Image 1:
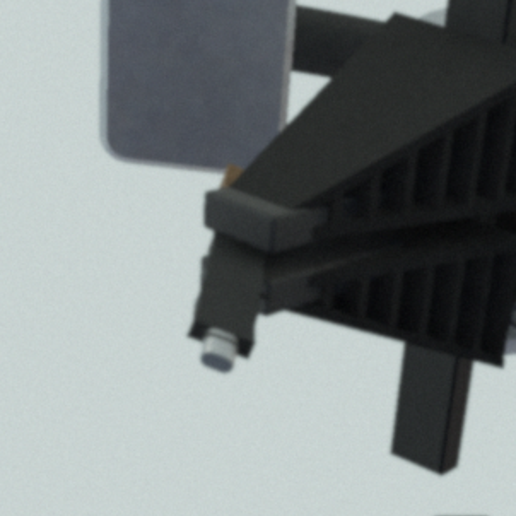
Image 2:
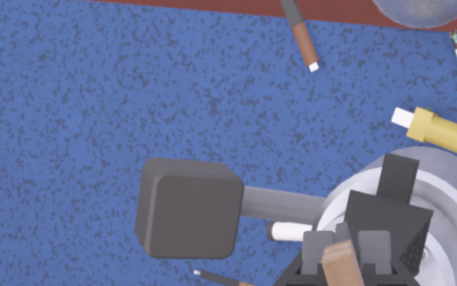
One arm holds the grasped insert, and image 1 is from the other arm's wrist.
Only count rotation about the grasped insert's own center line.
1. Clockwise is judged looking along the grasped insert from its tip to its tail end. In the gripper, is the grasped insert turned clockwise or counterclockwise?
clockwise
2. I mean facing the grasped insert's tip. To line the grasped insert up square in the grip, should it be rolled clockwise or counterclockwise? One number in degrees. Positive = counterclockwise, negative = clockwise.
17
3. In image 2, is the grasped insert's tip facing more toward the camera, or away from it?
away
